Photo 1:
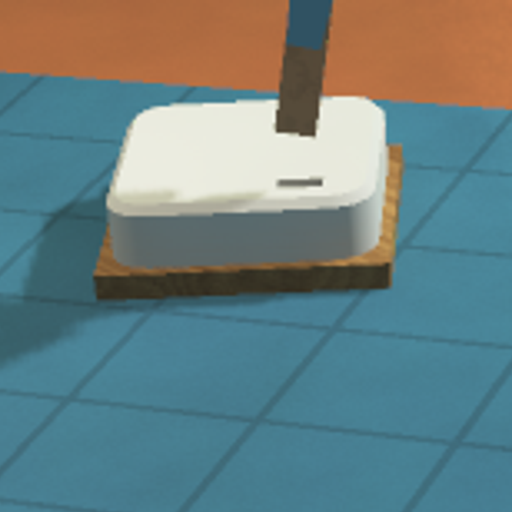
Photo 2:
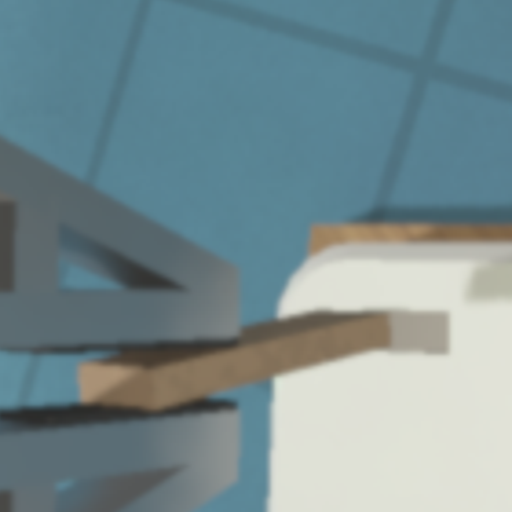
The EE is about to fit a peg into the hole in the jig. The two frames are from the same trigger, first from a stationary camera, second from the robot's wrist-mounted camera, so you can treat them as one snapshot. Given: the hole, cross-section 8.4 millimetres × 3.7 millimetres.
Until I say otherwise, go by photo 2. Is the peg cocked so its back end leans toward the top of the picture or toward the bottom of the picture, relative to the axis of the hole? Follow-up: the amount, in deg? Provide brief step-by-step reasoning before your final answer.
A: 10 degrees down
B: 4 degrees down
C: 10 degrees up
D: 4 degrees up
Tip at (353,327)
20 mm back along its center line: (178,370)
If it were straight, that would be at (222,322)
The difference has a component of 50.0 px toward the bottom of the picture
At about 14.29 px/mm, that's 50.0 / 14.29 = 3.5 mm
Its back end leans asin(3.5 / 20) = 10° that way, so its tip points toward the top of the picture
=> A
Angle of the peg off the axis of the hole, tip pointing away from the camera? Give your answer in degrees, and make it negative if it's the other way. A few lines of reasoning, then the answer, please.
Tip at (353,327)
20 mm back along its center line: (178,370)
If it were straight, that would be at (222,322)
The difference has a component of 46.7 px further from the camera
At about 11.98 px/mm, that's 46.7 / 11.98 = 3.9 mm
Its back end leans asin(3.9 / 20) = 11° that way, so its tip points nearer to the camera
=> -11
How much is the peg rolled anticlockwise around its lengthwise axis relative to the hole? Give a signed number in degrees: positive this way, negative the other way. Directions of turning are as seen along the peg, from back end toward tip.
1
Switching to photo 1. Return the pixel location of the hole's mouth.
(299,183)
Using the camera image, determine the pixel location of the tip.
(295,133)
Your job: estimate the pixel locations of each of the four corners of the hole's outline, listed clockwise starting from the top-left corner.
(276,180), (323,178), (322,186), (275,188)
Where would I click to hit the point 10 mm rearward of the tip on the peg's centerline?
(302,76)
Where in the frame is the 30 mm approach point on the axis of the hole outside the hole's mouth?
(285,20)
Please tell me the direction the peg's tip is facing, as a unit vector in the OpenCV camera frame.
[-0.13, 0.88, 0.45]
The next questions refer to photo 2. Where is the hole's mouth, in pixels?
(404,331)
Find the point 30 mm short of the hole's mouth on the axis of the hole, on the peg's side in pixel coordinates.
(218,324)
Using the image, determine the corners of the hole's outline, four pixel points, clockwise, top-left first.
(361,308), (450,311), (449,355), (359,350)
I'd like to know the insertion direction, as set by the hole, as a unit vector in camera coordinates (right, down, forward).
[0.53, 0.08, 0.85]
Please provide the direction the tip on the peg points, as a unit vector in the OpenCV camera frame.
[0.68, -0.09, 0.73]
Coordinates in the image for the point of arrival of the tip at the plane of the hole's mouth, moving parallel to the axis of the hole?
(404,329)
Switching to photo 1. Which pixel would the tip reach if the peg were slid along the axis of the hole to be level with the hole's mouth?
(299,183)
